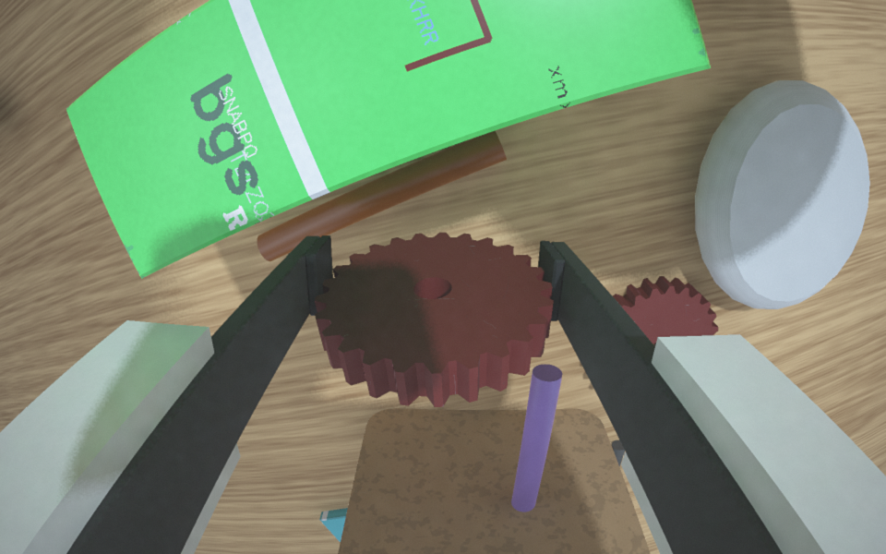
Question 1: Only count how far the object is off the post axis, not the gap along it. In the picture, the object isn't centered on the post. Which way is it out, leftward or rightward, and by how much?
Leftward, 27.5 mm
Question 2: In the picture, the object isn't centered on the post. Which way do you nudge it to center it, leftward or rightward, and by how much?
Rightward, 27.5 mm
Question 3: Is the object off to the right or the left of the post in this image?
The left
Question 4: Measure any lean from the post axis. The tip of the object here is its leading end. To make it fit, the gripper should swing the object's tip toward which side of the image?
Left
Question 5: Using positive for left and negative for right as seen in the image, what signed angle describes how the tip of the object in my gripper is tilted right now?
-2°
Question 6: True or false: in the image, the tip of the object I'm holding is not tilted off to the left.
True
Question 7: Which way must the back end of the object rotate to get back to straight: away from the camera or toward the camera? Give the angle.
Away from the camera, 10°
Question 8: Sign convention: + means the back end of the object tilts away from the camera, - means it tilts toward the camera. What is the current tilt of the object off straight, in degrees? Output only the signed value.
-10
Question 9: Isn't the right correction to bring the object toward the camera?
No
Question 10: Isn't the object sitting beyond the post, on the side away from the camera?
No
